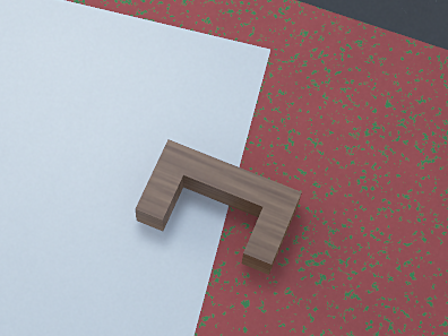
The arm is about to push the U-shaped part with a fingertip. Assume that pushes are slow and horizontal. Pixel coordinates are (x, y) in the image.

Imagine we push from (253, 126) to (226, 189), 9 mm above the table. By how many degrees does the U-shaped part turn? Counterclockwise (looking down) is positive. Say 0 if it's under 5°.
0

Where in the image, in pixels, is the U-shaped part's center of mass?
(221, 198)

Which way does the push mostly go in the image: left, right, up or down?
down
